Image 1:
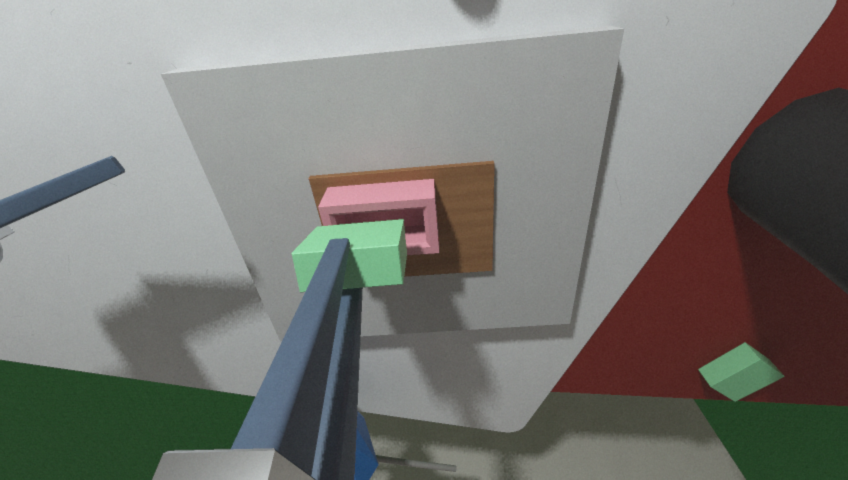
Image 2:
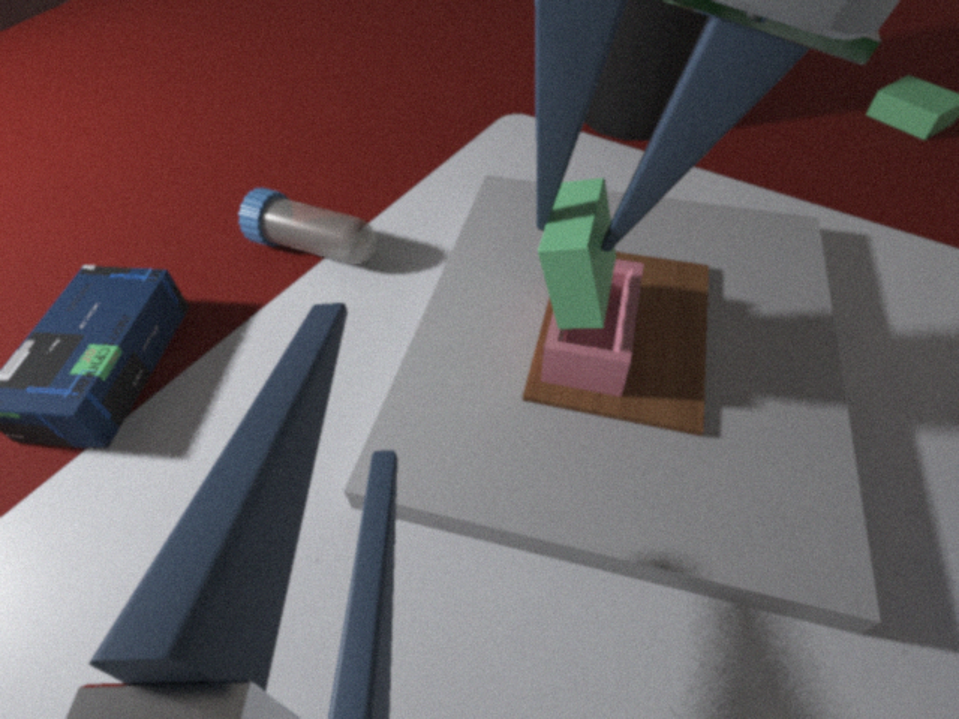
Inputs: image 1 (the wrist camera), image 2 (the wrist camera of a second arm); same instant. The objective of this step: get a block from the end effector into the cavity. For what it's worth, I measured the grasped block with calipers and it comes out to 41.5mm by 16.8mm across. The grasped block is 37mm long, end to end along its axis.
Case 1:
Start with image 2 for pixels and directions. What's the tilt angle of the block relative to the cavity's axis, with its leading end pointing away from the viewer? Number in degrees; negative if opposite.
-2

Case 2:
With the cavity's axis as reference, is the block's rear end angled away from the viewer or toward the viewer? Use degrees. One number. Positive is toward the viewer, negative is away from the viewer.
-2

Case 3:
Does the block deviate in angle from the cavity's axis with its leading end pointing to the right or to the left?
right

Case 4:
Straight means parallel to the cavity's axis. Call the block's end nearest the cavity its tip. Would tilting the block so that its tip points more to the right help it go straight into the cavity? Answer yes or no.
no

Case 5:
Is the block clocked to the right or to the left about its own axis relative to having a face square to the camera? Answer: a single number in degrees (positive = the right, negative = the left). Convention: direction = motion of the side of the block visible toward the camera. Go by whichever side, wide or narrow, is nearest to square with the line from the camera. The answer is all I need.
-16

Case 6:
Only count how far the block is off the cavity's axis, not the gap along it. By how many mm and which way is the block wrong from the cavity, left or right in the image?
4 mm left

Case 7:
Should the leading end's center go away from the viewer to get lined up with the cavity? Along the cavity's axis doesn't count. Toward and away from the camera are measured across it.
yes
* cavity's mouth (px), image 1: (381,230)
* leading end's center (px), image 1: (362,239)
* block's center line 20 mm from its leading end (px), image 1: (355,254)
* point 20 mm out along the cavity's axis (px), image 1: (377,253)
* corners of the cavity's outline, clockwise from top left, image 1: (333,217), (422,210), (426,244), (342,250)
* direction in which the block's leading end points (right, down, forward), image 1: [0.00, -0.32, 0.95]
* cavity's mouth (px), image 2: (596,303)
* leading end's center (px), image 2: (588,291)
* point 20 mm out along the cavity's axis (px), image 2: (603,266)
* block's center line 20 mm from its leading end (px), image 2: (580,250)
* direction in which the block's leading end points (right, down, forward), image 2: [0.28, 0.67, 0.68]
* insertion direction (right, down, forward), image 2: [0.03, 0.63, 0.78]
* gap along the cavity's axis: 13 mm
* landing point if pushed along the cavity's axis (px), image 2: (585,313)
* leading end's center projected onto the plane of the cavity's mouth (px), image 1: (365,225)

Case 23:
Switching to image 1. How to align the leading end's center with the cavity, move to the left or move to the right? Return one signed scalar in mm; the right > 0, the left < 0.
8

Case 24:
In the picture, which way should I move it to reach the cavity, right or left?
right

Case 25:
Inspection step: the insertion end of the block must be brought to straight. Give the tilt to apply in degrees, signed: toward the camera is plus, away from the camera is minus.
15°

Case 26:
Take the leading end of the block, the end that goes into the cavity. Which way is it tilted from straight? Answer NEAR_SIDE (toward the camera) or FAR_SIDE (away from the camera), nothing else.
FAR_SIDE
